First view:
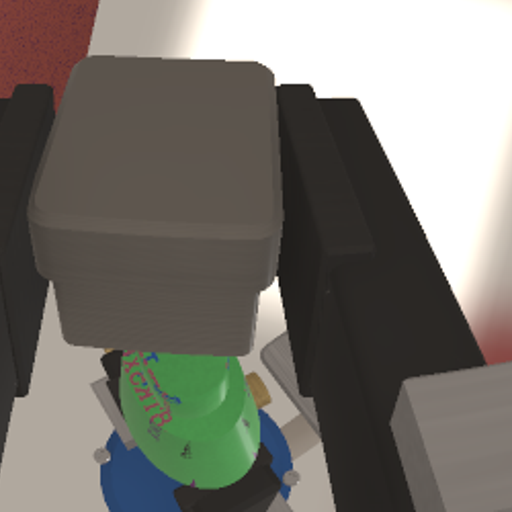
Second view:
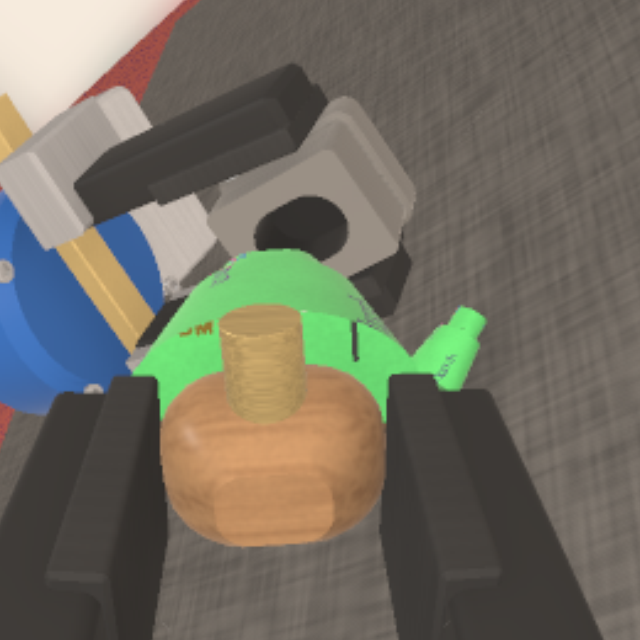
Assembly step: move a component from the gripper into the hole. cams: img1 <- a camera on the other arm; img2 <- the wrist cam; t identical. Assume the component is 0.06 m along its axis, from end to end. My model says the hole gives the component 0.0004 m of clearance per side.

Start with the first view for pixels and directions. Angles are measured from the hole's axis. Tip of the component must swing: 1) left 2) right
2
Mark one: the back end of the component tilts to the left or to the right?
right
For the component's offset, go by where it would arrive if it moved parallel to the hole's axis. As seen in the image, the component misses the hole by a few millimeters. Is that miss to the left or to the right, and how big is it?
To the right, 2 mm
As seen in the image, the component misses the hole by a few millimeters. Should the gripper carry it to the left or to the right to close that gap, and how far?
To the left, 2 mm
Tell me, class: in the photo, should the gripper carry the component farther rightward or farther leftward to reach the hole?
It should carry it farther leftward.
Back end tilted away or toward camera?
away
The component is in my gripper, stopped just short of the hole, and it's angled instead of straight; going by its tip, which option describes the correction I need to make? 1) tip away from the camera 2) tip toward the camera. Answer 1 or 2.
1
